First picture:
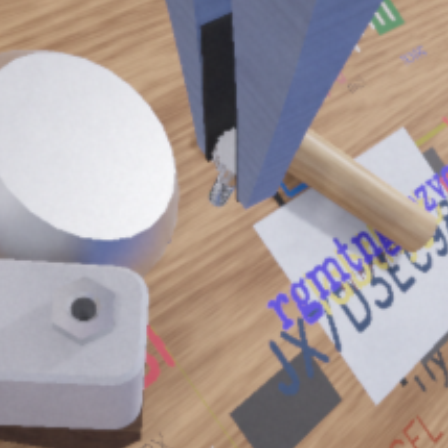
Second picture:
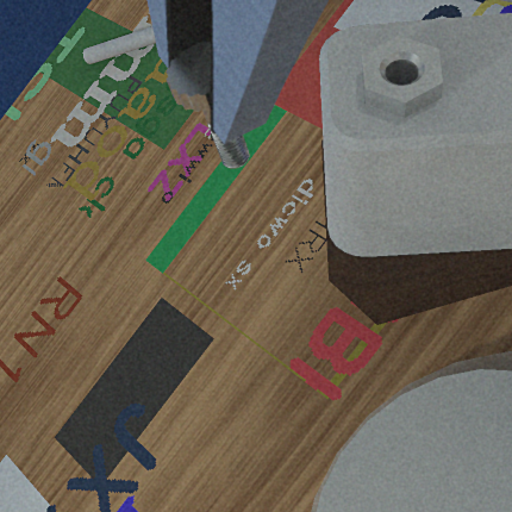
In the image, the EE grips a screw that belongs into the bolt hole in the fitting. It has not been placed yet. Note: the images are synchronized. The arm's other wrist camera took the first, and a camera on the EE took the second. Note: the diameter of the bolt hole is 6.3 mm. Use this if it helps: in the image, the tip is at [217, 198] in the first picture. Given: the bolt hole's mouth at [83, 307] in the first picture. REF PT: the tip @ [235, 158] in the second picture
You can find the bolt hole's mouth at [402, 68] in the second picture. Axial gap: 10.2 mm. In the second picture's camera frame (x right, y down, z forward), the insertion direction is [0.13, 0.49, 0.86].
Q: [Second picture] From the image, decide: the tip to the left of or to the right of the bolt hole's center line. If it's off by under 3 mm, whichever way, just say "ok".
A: left
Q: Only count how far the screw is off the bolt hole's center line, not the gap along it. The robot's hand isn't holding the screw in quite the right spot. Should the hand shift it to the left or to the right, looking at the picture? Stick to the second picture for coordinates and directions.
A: It should shift it to the right.
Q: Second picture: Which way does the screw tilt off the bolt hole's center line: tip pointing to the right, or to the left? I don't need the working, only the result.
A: right
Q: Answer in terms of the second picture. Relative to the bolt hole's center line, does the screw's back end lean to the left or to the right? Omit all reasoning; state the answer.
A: left
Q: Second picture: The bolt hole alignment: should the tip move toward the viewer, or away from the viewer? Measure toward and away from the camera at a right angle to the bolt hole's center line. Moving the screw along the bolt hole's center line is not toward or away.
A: away
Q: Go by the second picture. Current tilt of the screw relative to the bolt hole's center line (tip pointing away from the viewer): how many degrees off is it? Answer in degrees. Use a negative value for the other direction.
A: -4
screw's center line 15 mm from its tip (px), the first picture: [234, 167]
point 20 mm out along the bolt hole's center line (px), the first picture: [79, 268]
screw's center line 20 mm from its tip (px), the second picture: [205, 76]
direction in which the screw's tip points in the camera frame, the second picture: [0.27, 0.54, 0.80]
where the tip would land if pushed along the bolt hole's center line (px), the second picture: [241, 192]
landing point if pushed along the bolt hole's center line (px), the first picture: [213, 220]
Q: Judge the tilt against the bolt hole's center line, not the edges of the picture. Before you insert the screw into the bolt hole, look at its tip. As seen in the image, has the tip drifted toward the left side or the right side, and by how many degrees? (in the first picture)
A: The left side, 9 degrees
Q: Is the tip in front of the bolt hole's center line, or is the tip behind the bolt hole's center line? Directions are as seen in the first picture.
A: behind
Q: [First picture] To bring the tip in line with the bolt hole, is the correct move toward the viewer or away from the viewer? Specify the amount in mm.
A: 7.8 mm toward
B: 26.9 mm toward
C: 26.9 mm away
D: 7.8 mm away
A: B
